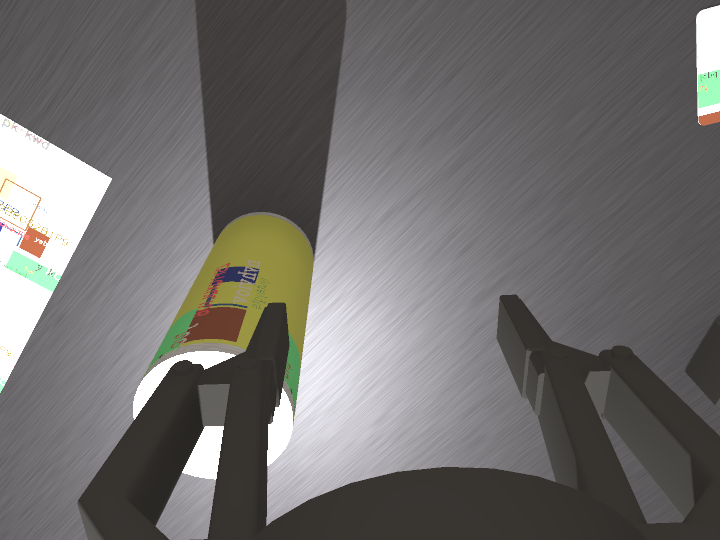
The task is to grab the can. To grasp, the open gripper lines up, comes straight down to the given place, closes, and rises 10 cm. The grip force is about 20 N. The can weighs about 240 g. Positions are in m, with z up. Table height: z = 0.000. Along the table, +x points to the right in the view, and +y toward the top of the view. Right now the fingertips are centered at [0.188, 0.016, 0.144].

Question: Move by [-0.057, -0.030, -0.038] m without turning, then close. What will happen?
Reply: It's held firmly, and lifts cleanly.

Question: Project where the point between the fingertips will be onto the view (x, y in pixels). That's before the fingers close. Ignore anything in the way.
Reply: [227, 343]

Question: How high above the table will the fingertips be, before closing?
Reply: 0.106 m

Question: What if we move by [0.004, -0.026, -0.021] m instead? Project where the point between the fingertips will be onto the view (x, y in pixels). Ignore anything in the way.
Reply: [399, 357]

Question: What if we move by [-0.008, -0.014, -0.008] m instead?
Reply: [364, 347]
